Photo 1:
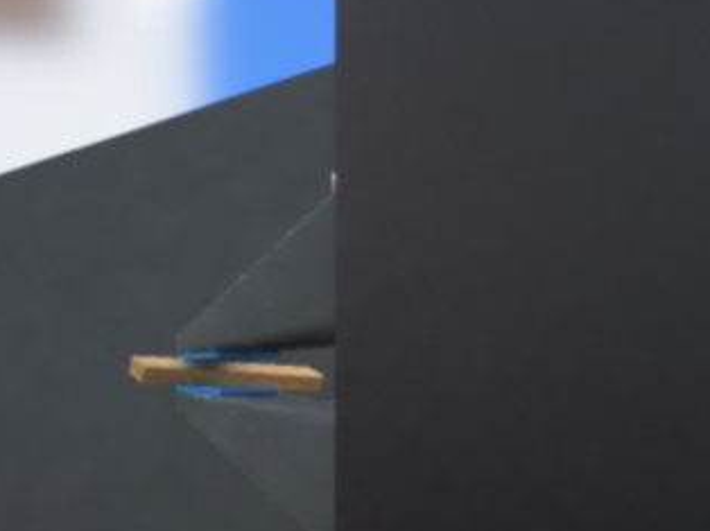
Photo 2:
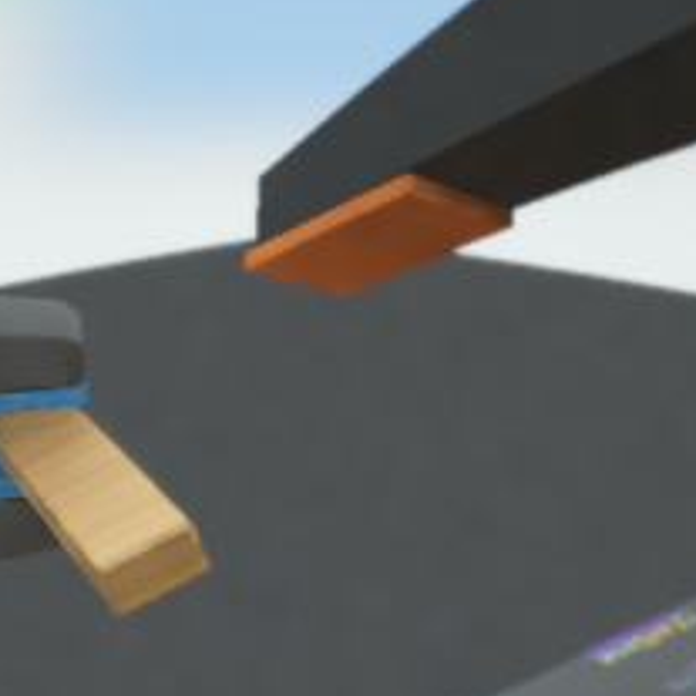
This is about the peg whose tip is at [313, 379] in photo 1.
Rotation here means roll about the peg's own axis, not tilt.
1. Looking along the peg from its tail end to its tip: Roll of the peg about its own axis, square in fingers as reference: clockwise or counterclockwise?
Clockwise

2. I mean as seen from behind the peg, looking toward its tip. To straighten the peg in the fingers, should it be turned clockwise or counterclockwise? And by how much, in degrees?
19° counterclockwise

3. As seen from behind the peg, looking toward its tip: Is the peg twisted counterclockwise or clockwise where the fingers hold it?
Clockwise
